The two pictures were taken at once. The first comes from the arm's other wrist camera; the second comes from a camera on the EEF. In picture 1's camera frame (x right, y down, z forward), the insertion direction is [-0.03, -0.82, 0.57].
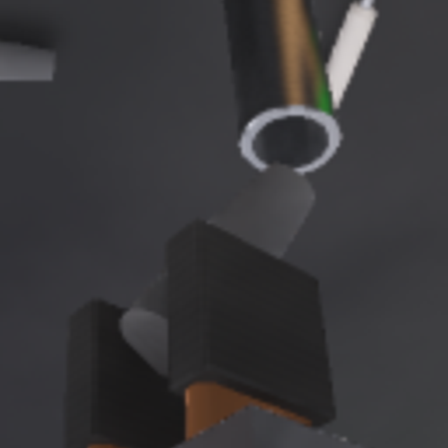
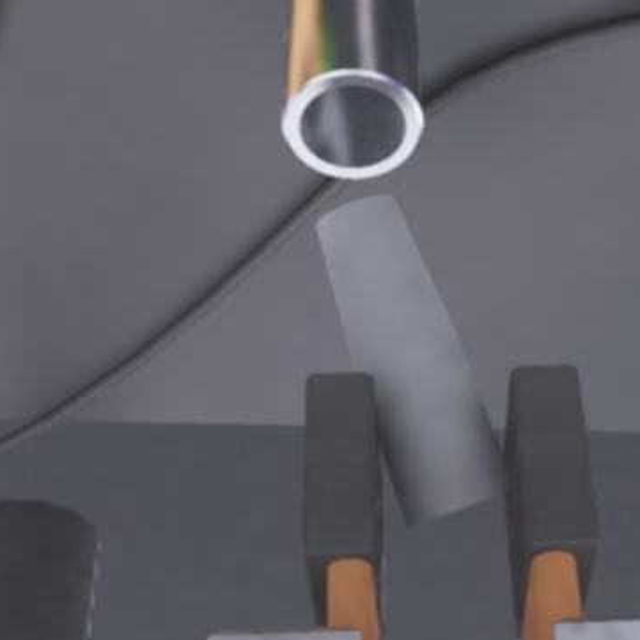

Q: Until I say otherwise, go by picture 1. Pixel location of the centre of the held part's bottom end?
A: [286, 188]

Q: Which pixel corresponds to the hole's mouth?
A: [290, 143]

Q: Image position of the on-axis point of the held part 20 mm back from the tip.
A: [225, 265]

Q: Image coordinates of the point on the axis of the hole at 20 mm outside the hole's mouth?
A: [304, 233]

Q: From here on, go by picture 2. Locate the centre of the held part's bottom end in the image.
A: [355, 212]

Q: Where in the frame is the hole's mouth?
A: [352, 128]

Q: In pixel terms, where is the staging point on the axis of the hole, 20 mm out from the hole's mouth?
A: [353, 246]

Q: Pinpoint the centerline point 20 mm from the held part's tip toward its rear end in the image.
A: [410, 366]

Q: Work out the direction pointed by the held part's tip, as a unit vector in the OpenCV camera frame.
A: [-0.34, -0.94, 0.07]

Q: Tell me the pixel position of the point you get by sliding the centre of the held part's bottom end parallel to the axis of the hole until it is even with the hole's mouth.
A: [354, 145]

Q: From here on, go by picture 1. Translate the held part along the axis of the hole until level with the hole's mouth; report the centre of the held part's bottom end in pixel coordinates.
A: [279, 136]

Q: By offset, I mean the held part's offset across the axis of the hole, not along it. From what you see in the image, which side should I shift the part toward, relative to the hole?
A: The right

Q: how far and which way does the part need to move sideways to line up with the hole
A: 1.8 mm right

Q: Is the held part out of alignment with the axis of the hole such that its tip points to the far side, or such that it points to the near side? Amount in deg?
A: 12.4 degrees to the far side

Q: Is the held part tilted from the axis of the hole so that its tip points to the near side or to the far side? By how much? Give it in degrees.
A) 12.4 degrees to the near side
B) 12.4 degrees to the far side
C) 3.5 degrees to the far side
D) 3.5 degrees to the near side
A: B

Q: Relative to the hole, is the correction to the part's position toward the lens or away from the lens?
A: Away from the lens

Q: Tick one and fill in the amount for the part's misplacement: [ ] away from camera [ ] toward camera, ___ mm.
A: Toward camera, 2.0 mm

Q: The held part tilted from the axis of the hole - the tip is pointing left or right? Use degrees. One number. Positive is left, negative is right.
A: -32.7

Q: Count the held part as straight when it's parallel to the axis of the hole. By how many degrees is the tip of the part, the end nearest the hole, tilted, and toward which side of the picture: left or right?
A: 32.7° to the right

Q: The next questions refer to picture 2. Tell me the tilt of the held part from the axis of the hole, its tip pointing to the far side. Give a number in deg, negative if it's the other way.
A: -29.5

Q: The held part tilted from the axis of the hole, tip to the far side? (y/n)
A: No

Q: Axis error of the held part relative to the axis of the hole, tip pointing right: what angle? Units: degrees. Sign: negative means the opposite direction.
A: -19.3
